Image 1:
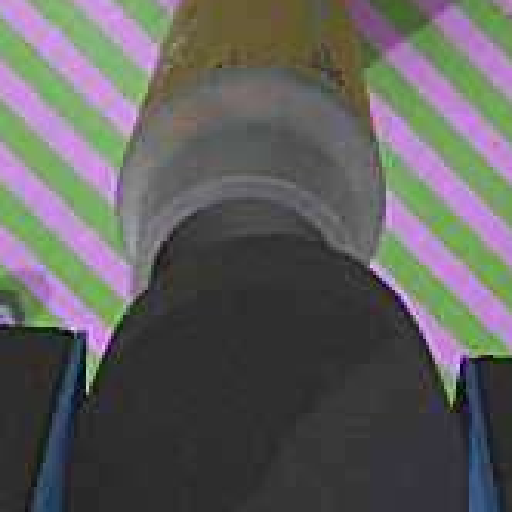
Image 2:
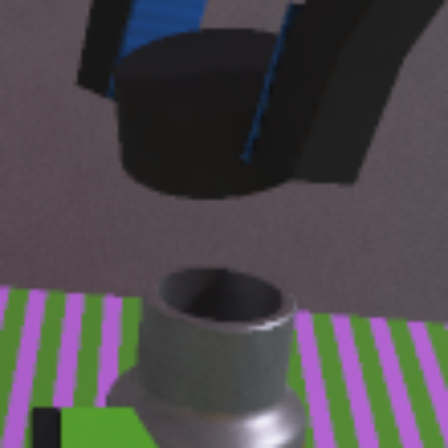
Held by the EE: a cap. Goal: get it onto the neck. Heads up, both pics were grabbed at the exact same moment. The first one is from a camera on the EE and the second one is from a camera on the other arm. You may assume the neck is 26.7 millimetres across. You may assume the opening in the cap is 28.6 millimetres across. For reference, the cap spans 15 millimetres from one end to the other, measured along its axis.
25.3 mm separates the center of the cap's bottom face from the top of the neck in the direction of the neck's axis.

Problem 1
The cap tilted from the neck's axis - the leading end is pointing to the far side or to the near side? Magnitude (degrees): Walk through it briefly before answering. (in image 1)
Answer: Leading end at [266, 416]
10 mm back along its center line: [267, 466]
If it were straight, that would be at [264, 491]
The difference has a component of 23.3 px to the near side
At about 11.51 px/mm, that's 23.3 / 11.51 = 2.0 mm
Its tail end leans asin(2.0 / 10) = 12° that way, so its leading end points to the far side
Answer: Far side, 12°
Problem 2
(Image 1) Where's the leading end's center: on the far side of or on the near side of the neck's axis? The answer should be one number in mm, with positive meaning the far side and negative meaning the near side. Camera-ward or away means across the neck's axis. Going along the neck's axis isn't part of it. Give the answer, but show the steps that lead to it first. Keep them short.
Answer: Image 1: leading end at [266, 416], neck at [245, 291]
Image 2: leading end at [217, 152], neck at [220, 294]
Let g be the gap along the axis, d the offset away from image 1's camera, and s the offset to the right in image 1
s ≈ 2.8 mm
In image 1 it looks 10.4 mm out along the axis: 0.47 g + 0.88 d - 0.02 s = 10.4
In image 2 it looks 23.3 mm out along the axis: 0.91 g + 0.3 d + 0.28 s = 23.3
Solving: g = 25.3 mm, d = -1.6 mm
Answer: -1.6
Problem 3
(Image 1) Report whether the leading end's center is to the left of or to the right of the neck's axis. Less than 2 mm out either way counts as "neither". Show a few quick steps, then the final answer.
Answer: Leading end at [266, 416], neck at [245, 291]
Gap along the axis ≈ 25.3 mm
Pushed straight on, it lands at [270, 278]
Its miss has a component of 24.9 px right
Scale that way ≈ 8.82 px/mm
Offset = 24.9 / 8.82 = 2.8 mm
Answer: Right
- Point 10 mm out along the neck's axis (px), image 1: [241, 340]
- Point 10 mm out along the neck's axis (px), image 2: [226, 240]
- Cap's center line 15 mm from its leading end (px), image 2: [213, 69]
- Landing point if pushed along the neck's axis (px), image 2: [201, 290]
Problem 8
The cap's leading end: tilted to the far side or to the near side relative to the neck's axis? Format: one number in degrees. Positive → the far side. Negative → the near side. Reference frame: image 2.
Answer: 8
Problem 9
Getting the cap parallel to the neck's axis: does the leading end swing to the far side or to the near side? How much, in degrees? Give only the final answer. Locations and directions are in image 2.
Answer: Near side, 8°
